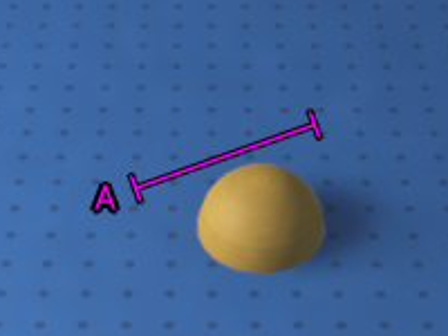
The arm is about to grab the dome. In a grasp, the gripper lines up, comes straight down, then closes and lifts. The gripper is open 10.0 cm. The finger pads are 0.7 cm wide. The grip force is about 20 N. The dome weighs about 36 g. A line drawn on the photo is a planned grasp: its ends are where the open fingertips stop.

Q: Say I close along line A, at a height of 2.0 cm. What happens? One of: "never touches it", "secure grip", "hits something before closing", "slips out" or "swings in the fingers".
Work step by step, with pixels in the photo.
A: Open fingertips: (135, 188) and (314, 124)
Way in: clear.
Between the pads: nothing. They close 0.7 cm to the side of it.
Answer: never touches it
